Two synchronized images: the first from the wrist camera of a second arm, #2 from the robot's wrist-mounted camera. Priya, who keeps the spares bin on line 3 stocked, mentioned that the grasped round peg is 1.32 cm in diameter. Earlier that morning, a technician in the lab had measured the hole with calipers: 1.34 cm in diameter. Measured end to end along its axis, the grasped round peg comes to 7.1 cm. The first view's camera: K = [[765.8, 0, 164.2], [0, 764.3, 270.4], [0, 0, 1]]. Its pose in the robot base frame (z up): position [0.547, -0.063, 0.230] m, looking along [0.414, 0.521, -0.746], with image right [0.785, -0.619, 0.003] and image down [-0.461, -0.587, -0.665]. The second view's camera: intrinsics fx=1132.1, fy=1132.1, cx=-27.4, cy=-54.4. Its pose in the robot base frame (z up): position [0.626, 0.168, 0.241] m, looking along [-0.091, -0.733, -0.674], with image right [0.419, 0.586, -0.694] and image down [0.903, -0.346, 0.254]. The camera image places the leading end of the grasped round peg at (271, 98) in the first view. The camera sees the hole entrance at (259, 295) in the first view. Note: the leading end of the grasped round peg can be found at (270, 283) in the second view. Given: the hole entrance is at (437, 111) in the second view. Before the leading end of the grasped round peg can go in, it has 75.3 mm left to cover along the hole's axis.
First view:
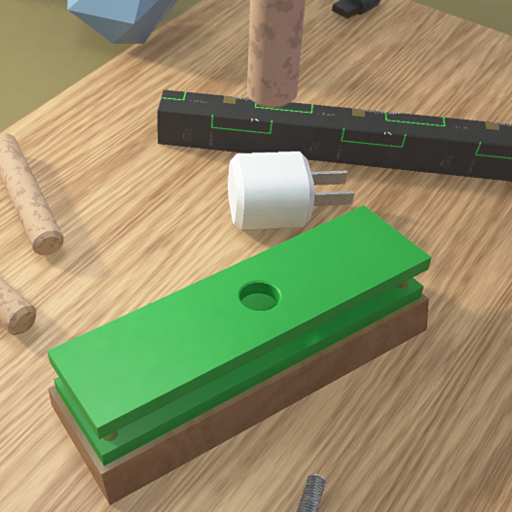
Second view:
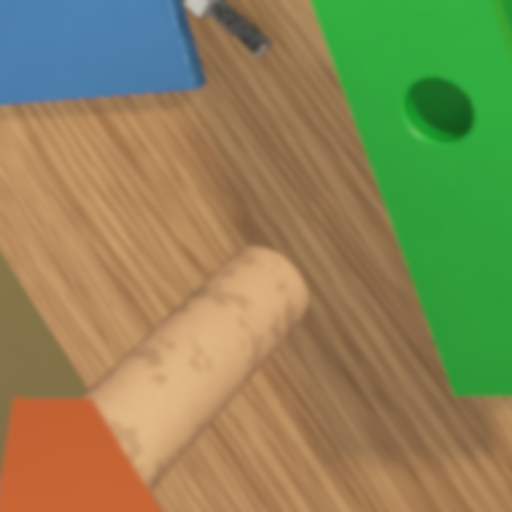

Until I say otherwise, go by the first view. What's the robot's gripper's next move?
It's lined up and straight, so push it straight in.
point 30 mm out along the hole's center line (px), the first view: (263, 227)
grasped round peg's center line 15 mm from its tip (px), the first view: (274, 46)
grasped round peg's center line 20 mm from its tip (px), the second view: (206, 349)
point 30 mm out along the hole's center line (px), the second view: (381, 168)
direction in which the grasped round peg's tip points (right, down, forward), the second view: [0.63, -0.23, 0.74]
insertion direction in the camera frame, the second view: [0.63, -0.23, 0.74]
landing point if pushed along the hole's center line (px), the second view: (437, 111)
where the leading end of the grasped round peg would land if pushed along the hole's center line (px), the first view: (259, 295)
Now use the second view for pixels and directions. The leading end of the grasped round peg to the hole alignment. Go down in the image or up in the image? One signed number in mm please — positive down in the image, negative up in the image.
-0.1
